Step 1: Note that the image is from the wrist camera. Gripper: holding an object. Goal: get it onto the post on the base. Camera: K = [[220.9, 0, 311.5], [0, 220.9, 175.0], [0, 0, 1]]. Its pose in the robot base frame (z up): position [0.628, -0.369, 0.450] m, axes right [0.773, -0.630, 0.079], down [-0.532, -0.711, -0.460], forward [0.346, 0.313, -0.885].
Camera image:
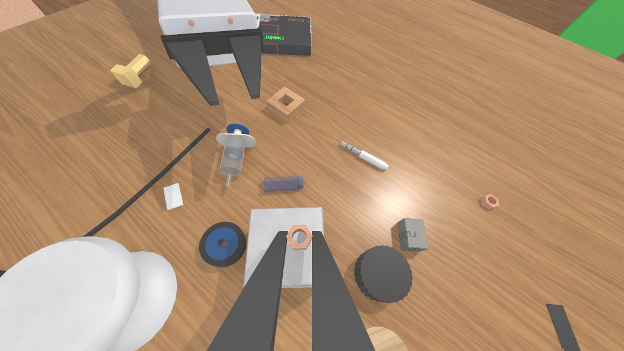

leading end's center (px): (299, 238)
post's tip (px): (303, 237)
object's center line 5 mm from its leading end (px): (299, 237)
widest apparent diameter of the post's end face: 13 px
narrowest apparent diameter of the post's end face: 13 px
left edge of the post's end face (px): (297, 237)
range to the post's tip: 17.1 cm
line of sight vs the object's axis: 11°
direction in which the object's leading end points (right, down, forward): [-0.01, 0.45, 0.89]
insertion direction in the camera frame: [0.00, 0.46, 0.89]
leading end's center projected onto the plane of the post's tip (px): (299, 239)
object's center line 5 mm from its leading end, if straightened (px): (299, 237)

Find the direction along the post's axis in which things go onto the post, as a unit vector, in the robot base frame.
[0.06, -0.05, -1.00]

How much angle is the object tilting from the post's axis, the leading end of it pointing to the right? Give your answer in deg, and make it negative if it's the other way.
0

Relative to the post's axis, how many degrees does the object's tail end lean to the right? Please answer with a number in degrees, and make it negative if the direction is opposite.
0

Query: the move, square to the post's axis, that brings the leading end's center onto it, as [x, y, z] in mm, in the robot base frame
[3.1, -0.5, 0.2]

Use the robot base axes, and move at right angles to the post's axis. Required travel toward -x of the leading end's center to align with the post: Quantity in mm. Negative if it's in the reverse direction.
-3.1
